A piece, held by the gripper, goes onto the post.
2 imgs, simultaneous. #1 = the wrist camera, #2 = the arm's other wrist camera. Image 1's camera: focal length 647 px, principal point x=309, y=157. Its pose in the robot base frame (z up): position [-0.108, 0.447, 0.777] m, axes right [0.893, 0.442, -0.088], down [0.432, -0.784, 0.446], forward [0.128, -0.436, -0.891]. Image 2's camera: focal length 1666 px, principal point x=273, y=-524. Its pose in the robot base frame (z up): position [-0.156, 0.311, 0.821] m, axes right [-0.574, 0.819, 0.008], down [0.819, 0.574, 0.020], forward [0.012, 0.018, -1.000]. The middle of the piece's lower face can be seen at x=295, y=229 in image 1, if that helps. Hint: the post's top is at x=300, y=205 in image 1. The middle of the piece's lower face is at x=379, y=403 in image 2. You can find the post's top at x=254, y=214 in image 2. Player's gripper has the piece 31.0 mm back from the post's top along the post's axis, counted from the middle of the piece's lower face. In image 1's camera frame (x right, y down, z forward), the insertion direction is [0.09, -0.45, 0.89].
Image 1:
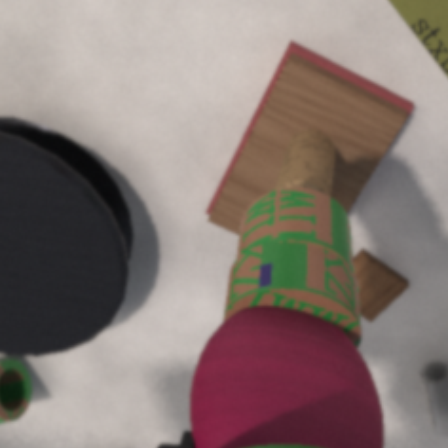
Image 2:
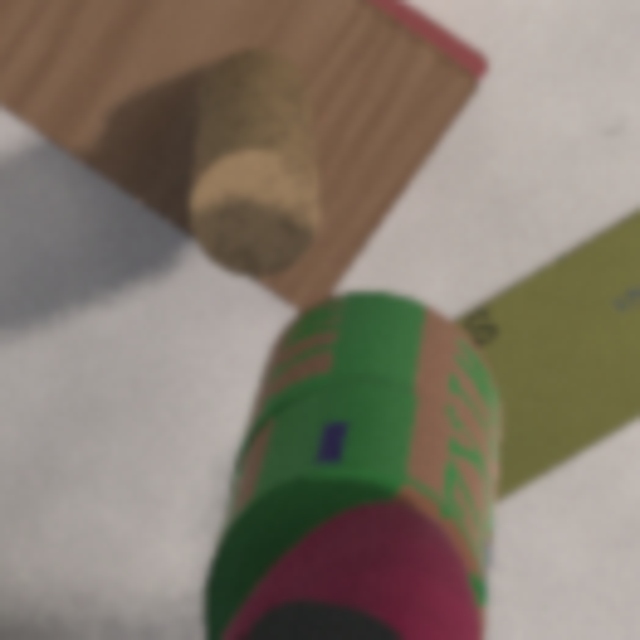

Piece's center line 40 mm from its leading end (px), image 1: x=290, y=399
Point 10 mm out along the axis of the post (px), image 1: x=296, y=225
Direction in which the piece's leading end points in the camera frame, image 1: [0.00, -0.60, 0.80]
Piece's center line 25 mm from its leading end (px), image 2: x=345, y=593
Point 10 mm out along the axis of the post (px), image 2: x=254, y=256
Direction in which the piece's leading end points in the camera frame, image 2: [0.17, -0.08, 0.98]
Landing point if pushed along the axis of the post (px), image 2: x=360, y=248
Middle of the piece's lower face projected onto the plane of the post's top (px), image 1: x=308, y=162

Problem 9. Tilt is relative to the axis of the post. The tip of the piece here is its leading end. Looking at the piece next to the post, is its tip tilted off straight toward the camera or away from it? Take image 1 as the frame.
Its tip is tilted off toward the camera.

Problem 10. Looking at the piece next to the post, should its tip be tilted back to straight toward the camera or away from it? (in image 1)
Its tip should be tilted back away from the camera.

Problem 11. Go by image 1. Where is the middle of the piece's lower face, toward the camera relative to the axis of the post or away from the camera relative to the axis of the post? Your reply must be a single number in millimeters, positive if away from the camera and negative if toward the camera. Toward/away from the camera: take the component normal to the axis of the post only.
-12.8

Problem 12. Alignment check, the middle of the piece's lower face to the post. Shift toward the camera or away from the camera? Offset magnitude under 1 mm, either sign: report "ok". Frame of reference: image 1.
Away

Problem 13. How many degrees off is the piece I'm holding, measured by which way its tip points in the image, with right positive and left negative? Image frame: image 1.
-6°

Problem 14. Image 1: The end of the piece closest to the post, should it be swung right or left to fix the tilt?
It should be swung right.
